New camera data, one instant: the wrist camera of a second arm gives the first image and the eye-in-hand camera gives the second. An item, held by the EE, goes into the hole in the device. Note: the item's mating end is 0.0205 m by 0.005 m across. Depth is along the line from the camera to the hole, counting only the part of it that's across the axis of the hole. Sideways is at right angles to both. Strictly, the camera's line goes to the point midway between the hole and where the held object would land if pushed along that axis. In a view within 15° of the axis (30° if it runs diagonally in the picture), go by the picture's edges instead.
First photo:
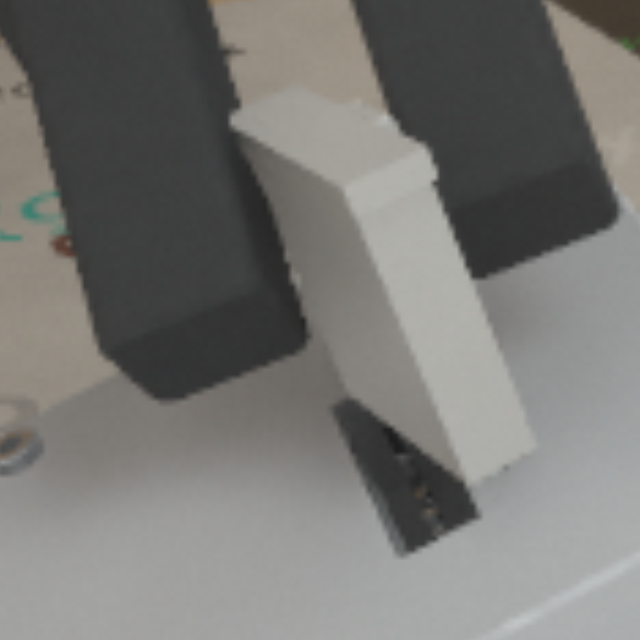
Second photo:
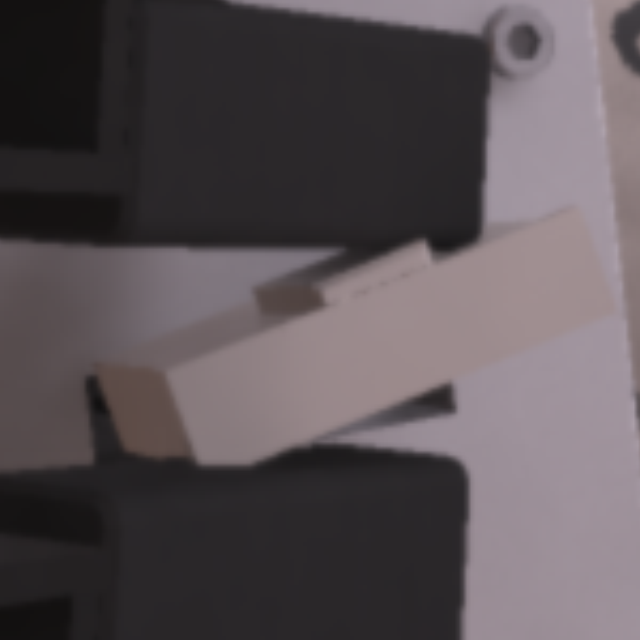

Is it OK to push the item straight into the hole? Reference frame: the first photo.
Not yet. Tilt the item's back end 5.3 degrees to the left and 5.4 degrees toward the viewer, pivoting on its leading end. Roll it 12.1 degrees clockwise, as seen from its back end. Shift the item 0.003 m to the left. Then slide it straight in.
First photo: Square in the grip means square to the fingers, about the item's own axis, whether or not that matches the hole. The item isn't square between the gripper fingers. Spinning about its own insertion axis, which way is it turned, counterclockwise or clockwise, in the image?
counterclockwise
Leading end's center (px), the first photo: [440, 423]
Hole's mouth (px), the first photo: [401, 458]
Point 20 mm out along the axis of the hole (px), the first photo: [258, 207]
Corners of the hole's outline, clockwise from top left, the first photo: [329, 406], [403, 368], [481, 516], [398, 560]
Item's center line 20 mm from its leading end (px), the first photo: [322, 145]
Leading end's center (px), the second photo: [282, 336]
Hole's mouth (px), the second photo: [276, 395]
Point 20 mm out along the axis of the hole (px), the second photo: [426, 438]
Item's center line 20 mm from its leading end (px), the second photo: [392, 340]
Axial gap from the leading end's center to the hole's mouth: 0.001 m
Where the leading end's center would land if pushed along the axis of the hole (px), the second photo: [274, 334]
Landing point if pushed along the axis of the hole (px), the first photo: [447, 436]
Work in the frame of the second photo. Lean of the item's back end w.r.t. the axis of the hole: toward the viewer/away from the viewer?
Toward
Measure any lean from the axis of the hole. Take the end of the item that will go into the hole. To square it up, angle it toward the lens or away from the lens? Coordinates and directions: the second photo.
Toward the lens
